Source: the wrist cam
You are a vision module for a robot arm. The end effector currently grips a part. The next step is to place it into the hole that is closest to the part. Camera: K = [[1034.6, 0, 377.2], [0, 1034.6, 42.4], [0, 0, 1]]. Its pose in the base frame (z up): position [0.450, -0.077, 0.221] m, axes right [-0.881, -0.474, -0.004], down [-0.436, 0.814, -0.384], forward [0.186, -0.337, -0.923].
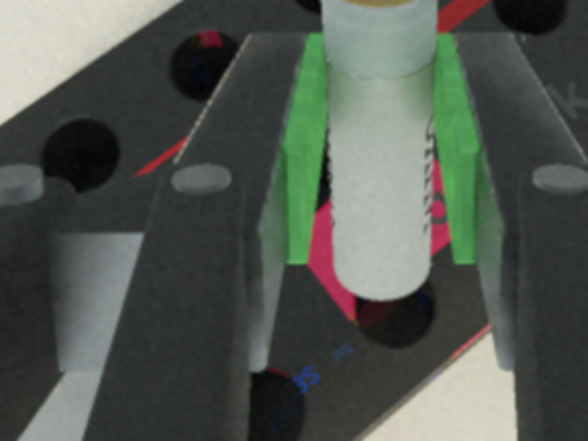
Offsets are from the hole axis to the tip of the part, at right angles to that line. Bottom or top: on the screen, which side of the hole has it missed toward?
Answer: bottom

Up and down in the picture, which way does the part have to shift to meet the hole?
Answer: Up

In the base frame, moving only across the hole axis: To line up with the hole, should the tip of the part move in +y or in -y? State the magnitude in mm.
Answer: -y, 2.3 mm

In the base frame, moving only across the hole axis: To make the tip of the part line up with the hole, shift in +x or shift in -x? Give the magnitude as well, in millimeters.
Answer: -x, 1.6 mm

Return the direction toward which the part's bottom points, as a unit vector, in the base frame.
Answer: [-0.26, 0.48, -0.84]

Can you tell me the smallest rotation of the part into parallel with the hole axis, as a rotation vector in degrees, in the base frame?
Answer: [-29, -16, 0]

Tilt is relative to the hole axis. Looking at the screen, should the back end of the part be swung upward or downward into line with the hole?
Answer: downward

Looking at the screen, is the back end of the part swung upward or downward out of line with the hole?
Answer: upward

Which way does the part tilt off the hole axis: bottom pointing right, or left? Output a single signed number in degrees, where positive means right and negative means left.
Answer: 0
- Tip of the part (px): x=381, y=264
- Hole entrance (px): x=395, y=303
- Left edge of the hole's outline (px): x=354, y=303
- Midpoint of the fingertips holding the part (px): x=380, y=78
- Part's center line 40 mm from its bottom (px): x=379, y=45
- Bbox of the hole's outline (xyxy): [354, 261, 436, 345]
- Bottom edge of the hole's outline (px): x=395, y=345
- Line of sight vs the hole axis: 9°
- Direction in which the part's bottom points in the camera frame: [0.01, 0.82, 0.57]

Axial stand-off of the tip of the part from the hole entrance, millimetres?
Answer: Unclear from nearly end-on: roughly 34 to 55 mm. A side view would help.
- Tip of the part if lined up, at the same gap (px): x=398, y=256
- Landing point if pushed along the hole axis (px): x=382, y=309
